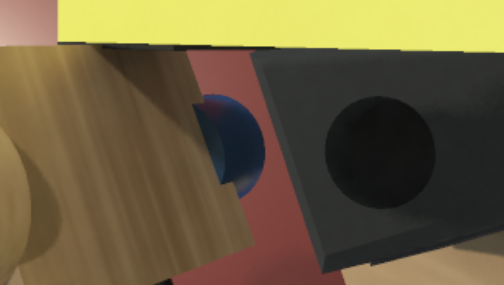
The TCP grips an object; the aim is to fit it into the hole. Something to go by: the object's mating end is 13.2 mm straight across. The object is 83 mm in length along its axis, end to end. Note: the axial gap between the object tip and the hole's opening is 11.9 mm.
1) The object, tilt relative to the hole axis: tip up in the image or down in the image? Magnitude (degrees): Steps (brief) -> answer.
Tip at [217, 148]
30 mm back along its center line: [73, 177]
If it were straight, that would be at [75, 145]
The difference has a component of 31.7 px down in the image
At about 10.41 px/mm, that's 31.7 / 10.41 = 3.0 mm
Its rear end leans asin(3.0 / 30) = 6° that way, so its tip points up in the image
Answer: 6 degrees up
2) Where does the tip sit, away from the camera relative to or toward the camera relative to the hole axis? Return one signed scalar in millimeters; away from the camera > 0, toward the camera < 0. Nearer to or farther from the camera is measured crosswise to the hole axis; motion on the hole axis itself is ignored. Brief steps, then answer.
Tip at [217, 148], hole at [378, 152]
Gap along the axis ≈ 11.9 mm
Pushed straight in, it lands at [258, 149]
Its miss has a component of 119.4 px away from the camera
Scale that way ≈ 7.56 px/mm
Offset = 119.4 / 7.56 = 15.8 mm
Answer: 15.8
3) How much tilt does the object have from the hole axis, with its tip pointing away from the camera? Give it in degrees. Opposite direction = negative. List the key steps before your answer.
Tip at [217, 148]
30 mm back along its center line: [73, 177]
If it were straight, that would be at [75, 145]
The difference has a component of 1.9 px away from the camera
At about 8.48 px/mm, that's 1.9 / 8.48 = 0.2 mm
Its rear end leans asin(0.2 / 30) = 0° that way
Answer: 0
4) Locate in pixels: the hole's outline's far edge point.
[324, 151]
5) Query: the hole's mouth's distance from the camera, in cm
13.0 cm
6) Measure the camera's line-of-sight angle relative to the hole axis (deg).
18
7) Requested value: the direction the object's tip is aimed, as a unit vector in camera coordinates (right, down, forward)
[0.57, 0.00, 0.82]
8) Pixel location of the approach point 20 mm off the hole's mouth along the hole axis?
[316, 150]
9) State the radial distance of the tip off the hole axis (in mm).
15.8
